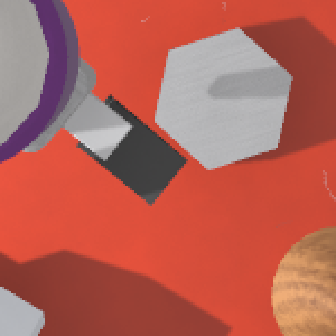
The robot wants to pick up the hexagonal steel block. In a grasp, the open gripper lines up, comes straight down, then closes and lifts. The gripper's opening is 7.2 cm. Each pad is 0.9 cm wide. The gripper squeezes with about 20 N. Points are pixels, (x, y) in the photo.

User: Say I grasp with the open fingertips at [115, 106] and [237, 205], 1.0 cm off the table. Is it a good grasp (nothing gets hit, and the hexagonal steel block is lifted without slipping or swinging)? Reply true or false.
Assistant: false
